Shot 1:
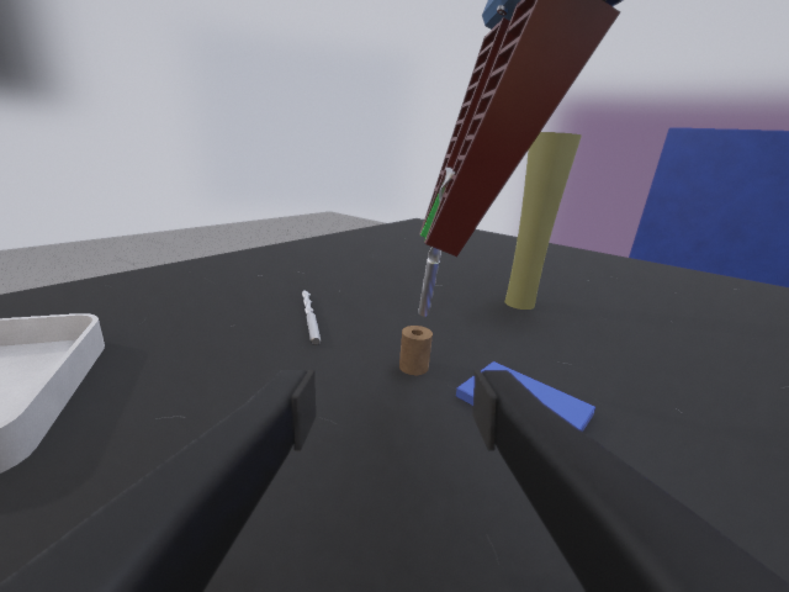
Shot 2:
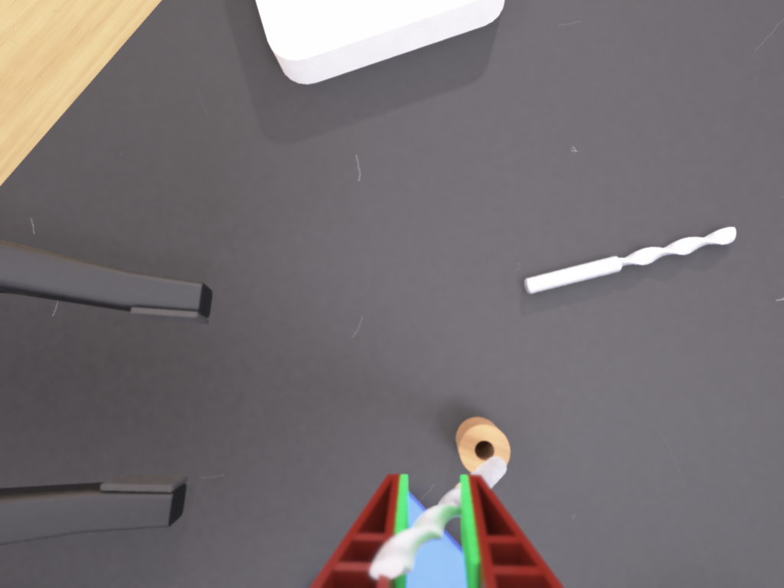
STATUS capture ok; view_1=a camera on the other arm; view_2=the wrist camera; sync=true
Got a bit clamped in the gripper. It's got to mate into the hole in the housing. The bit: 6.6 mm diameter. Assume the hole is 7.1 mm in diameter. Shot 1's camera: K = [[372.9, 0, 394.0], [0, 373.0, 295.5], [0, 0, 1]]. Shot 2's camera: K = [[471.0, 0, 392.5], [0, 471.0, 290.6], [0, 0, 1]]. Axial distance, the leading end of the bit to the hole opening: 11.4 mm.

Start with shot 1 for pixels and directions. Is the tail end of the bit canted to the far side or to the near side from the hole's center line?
Near side
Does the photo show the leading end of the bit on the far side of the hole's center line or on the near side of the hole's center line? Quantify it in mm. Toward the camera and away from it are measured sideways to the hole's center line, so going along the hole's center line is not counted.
3.1 mm to the far side
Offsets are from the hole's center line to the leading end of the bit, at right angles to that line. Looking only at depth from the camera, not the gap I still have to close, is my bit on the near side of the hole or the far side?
It's on the far side.
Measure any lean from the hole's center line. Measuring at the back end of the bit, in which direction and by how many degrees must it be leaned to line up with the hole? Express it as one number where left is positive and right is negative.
+3.0°
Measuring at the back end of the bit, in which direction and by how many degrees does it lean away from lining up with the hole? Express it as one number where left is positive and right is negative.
-3.0°
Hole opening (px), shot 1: [417, 332]
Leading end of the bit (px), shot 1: [423, 313]
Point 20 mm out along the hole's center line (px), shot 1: [420, 301]
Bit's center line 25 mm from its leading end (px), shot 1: [429, 280]
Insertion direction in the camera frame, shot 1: [-0.07, 0.93, 0.37]
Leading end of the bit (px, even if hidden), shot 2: [496, 466]
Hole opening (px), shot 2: [484, 450]
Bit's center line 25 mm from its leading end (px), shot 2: [477, 483]
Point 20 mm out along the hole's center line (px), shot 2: [491, 462]
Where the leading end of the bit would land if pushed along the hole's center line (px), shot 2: [492, 459]
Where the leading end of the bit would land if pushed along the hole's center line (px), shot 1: [421, 330]
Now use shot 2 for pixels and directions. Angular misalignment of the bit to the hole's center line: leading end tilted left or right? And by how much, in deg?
19.9° right
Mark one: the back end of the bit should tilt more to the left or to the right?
right
